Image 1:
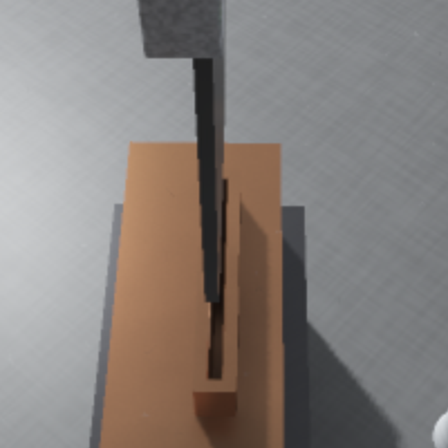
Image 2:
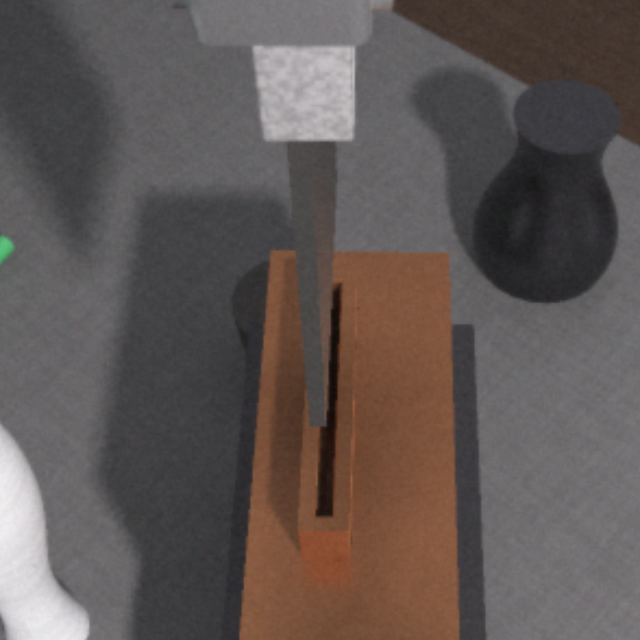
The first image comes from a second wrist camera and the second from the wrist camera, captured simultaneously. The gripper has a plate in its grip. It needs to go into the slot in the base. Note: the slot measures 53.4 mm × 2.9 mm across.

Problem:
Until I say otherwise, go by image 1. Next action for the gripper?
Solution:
It's lined up and straight, so push it straight in.
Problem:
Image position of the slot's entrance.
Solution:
[218, 272]
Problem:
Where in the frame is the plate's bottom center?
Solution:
[216, 189]
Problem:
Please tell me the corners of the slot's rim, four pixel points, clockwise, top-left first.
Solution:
[214, 178], [227, 178], [221, 379], [207, 378]
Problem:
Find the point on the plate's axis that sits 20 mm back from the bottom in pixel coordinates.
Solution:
[213, 113]
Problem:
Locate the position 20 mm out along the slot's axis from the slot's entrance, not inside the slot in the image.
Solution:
[216, 213]
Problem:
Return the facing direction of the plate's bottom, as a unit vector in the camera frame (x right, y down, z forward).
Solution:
[0.00, 0.51, 0.86]
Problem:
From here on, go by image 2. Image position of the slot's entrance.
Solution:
[329, 390]
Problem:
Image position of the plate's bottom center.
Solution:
[324, 293]
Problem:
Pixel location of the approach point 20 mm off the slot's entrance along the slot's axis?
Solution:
[325, 322]
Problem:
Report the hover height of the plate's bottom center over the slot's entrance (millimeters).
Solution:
27
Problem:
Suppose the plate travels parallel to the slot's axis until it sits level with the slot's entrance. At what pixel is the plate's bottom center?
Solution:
[329, 390]
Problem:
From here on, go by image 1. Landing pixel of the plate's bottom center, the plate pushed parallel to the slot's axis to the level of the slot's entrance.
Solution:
[218, 272]
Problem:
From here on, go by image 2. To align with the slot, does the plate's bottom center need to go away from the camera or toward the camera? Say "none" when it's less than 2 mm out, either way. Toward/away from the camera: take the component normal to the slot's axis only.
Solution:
none
